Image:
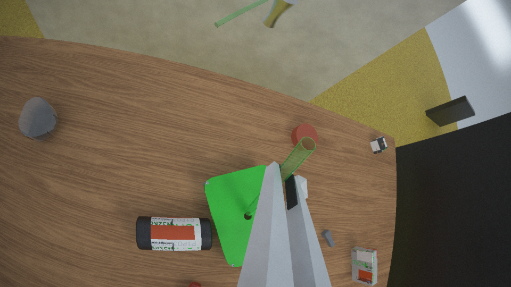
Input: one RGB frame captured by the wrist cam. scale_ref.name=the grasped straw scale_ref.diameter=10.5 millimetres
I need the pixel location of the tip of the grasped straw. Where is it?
[248, 211]
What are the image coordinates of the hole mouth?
[248, 215]
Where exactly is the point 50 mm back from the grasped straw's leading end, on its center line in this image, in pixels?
[258, 200]
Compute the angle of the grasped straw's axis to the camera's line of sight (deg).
18.6°
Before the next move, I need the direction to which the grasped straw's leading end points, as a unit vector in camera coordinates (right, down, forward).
[-0.25, 0.52, 0.81]
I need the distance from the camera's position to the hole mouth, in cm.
28.2 cm
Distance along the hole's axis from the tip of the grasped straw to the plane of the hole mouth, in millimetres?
Can't tell exactly at this size: about 0 to 24 mm. A closer look would settle it.
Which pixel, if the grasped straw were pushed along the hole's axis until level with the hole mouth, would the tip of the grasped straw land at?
[247, 211]
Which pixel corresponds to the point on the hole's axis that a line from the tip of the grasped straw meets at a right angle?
[249, 216]
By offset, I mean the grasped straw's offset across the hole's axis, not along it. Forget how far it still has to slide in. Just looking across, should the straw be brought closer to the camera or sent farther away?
farther away
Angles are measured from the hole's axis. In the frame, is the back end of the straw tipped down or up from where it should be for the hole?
up
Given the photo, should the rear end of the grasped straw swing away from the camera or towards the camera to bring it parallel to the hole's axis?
away
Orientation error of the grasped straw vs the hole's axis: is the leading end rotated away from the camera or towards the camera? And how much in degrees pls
away, 11.6°
